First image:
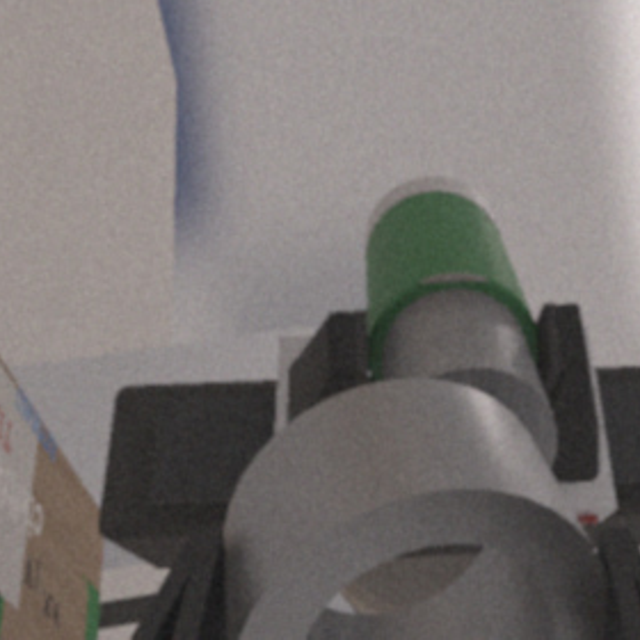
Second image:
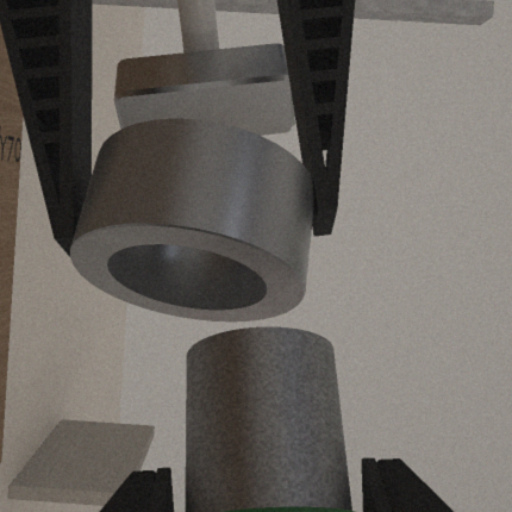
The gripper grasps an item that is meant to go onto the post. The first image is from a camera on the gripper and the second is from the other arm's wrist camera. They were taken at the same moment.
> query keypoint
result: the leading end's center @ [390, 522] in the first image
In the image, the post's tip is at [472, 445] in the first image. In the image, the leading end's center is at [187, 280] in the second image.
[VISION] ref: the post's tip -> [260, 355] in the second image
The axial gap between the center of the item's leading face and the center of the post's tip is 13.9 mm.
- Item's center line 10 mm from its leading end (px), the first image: [408, 583]
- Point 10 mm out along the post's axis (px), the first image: [481, 490]
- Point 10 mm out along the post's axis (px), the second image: [257, 299]
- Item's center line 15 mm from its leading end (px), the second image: [201, 205]
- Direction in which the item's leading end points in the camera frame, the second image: [-0.14, 0.85, -0.51]
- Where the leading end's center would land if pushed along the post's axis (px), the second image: [186, 356]
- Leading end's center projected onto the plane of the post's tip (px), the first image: [387, 455]
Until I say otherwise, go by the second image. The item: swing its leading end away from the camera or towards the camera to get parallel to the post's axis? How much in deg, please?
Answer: 3.9° towards
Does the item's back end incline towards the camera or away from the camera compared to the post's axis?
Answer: Towards
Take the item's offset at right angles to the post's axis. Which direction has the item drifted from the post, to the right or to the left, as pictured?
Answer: It has drifted to the left.
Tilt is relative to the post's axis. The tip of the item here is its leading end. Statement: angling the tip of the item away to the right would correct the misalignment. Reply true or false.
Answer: true
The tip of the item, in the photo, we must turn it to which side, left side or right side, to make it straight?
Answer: right
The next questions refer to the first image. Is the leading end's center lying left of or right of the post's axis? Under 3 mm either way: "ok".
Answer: Left
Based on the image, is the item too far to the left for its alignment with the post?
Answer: Yes
